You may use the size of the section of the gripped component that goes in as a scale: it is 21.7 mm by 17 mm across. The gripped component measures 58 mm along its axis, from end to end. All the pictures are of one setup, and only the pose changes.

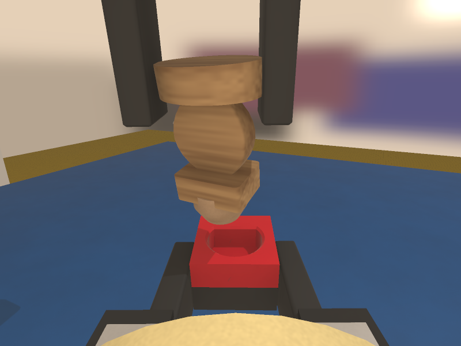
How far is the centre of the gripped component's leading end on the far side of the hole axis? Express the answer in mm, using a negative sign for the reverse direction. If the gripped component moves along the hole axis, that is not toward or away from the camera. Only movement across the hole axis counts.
0.1
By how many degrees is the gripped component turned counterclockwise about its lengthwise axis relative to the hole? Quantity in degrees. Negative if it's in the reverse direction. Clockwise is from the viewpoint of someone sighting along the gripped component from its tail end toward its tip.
-25
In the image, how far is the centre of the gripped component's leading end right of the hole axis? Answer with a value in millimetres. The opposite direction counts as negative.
-4.9
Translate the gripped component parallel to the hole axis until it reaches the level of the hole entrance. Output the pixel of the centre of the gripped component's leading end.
(223,236)

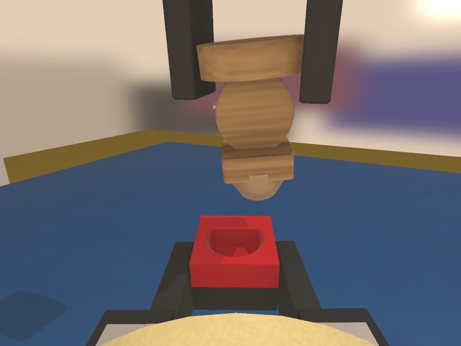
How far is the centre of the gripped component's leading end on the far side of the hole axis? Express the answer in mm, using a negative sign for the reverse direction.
8.6
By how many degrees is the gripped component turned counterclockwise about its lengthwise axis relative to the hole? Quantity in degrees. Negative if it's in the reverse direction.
0
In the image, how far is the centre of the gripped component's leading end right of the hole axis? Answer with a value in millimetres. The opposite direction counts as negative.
9.7
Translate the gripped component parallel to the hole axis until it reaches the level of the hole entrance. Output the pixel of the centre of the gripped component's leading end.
(257,225)

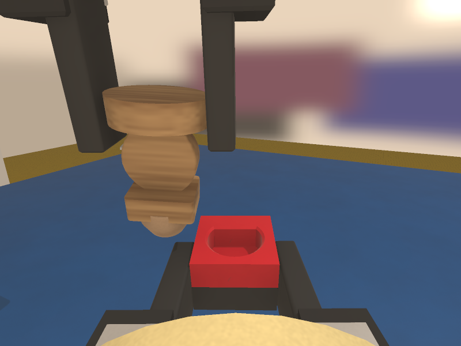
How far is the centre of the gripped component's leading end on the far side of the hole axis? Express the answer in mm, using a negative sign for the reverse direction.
10.4
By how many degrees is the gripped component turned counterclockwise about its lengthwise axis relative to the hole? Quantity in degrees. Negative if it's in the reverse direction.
0
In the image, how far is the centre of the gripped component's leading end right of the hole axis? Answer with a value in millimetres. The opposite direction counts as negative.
-28.3
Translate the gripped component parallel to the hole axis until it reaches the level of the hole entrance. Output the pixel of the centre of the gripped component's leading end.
(168,229)
